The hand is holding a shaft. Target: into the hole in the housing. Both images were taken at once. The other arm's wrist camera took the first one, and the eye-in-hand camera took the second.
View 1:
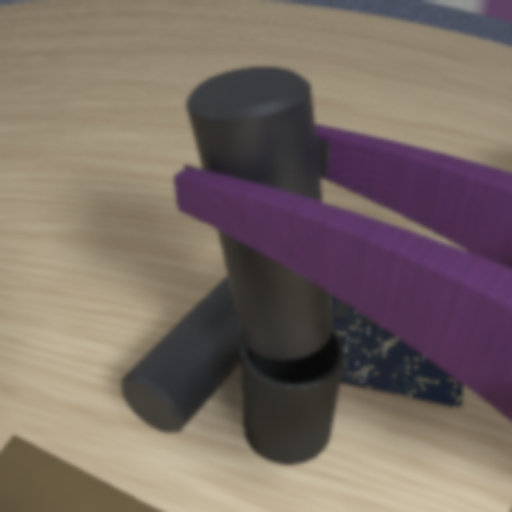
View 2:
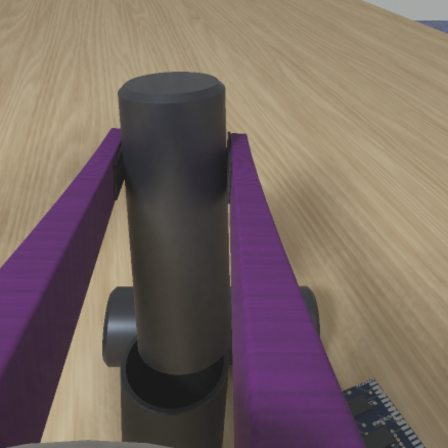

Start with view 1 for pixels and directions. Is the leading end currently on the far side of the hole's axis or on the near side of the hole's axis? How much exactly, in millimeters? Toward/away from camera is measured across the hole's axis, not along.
4.6 mm to the far side

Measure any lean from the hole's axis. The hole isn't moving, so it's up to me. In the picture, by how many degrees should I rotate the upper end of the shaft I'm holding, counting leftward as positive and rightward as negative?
-8°

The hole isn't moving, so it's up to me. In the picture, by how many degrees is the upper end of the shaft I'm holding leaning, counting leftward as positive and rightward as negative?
8°
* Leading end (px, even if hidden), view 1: [287, 329]
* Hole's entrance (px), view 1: [293, 347]
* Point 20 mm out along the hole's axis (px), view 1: [295, 305]
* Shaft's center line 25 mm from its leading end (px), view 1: [279, 275]
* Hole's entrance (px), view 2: [175, 361]
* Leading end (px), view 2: [185, 341]
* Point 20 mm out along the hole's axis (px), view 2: [176, 314]
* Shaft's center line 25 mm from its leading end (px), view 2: [181, 276]
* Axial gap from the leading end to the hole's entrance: 3.9 mm
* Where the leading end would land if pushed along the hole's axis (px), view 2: [184, 349]
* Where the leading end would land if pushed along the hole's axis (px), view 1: [286, 337]
